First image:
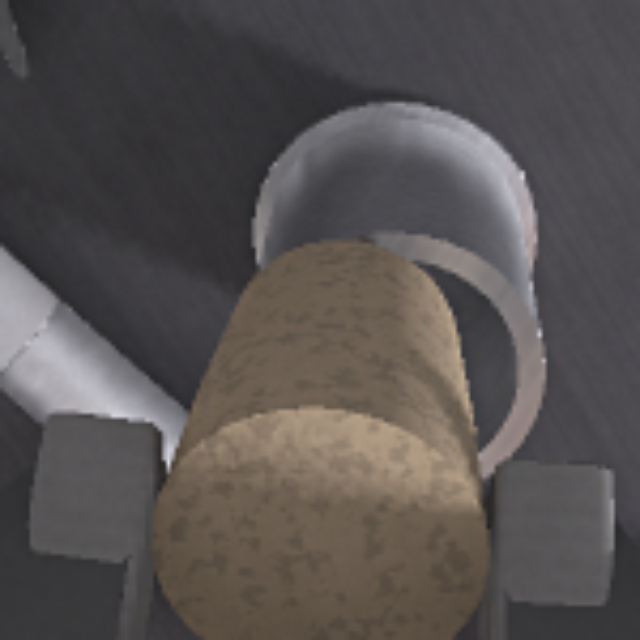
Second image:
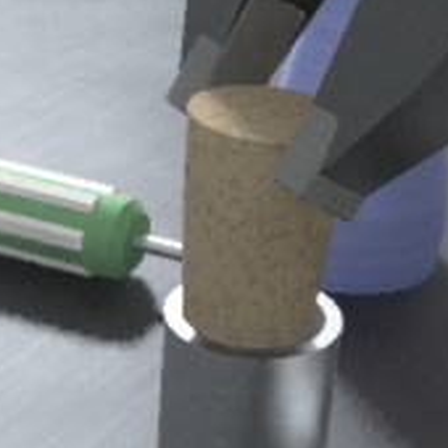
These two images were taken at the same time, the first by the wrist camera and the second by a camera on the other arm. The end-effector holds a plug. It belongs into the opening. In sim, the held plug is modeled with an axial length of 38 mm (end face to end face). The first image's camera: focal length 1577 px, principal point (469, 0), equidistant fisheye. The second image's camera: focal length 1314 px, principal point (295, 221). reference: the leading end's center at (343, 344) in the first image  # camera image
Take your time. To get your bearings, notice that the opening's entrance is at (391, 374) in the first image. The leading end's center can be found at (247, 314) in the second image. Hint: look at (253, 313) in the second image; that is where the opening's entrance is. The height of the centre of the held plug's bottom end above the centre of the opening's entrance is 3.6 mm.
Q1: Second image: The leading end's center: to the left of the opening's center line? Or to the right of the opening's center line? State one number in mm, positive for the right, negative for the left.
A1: -1.2
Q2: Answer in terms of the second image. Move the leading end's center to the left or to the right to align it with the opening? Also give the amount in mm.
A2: right, 1.2 mm
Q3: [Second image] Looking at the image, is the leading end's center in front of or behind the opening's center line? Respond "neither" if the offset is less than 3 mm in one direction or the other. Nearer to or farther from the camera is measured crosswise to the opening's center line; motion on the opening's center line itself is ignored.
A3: in front
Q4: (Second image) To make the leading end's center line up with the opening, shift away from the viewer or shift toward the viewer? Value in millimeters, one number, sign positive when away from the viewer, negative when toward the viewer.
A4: 7.1
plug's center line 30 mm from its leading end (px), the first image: (325, 500)
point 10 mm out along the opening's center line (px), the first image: (390, 419)
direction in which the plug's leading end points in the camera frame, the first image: [-0.02, -0.25, 0.97]
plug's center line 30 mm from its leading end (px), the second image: (265, 159)
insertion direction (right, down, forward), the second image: [-0.09, 0.91, 0.41]
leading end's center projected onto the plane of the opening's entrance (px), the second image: (245, 331)
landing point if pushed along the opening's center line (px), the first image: (344, 329)
